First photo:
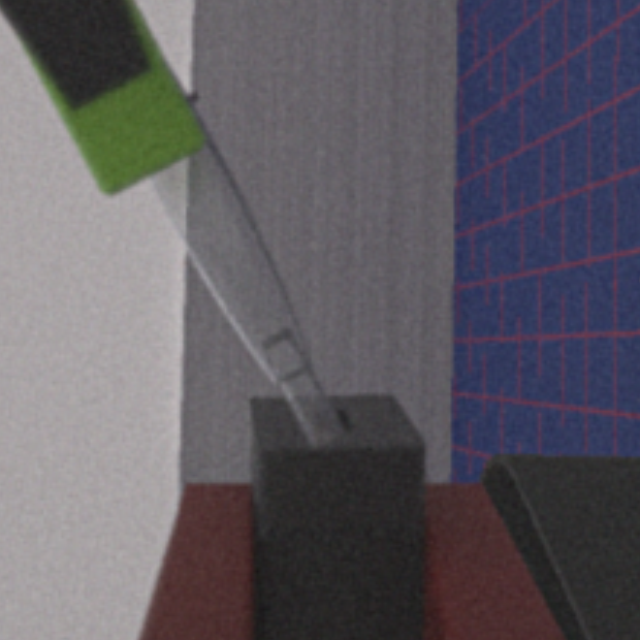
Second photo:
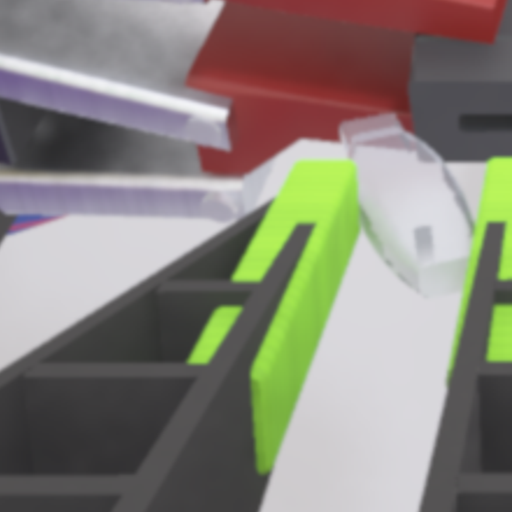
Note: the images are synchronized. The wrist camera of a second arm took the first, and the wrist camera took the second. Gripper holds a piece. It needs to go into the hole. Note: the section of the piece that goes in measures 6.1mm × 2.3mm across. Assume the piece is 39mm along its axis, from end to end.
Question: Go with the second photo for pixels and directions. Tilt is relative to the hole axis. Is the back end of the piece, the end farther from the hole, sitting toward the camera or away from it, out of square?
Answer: Toward the camera
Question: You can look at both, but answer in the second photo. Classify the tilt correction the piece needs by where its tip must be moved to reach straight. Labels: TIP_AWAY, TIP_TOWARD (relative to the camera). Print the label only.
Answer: TIP_TOWARD
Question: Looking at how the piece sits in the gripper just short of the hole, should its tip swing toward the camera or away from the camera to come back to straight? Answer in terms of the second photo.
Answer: Its tip should swing 30° toward the camera.
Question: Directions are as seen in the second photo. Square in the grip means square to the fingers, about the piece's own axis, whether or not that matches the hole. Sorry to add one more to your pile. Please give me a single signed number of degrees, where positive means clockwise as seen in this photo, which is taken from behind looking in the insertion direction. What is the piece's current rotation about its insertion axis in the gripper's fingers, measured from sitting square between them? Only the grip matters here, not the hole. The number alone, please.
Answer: -5
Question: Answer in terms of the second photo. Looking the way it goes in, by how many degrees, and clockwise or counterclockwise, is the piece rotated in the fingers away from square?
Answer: It's rotated 5° counterclockwise away from square.
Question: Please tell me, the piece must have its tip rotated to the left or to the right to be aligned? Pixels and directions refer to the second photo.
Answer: To the right.
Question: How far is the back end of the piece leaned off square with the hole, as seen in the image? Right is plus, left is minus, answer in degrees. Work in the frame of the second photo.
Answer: 15°
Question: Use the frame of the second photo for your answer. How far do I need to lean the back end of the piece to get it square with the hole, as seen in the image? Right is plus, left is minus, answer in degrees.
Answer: -15°
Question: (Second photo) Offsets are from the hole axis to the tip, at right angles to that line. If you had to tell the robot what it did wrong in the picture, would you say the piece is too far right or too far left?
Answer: I'd say it's too far left.
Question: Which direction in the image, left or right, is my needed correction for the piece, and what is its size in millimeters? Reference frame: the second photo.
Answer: Right, 13.3 mm
